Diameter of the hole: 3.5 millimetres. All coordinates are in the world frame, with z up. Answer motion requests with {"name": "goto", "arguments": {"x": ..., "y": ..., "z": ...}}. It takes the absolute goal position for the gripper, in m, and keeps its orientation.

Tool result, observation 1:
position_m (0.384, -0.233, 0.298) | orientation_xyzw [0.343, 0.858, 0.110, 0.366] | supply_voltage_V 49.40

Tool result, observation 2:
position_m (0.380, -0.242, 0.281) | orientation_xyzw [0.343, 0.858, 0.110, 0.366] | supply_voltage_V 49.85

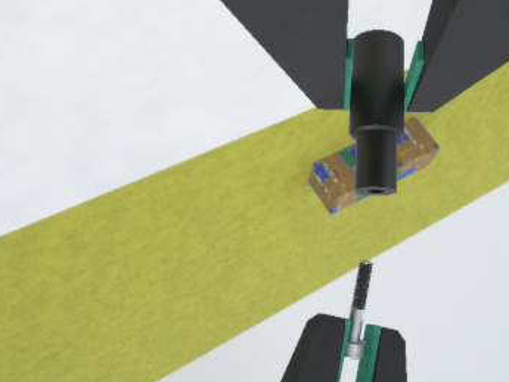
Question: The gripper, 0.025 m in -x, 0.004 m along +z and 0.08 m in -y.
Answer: {"name": "goto", "arguments": {"x": 0.355, "y": -0.322, "z": 0.285}}

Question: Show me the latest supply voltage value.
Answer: 49.85 V
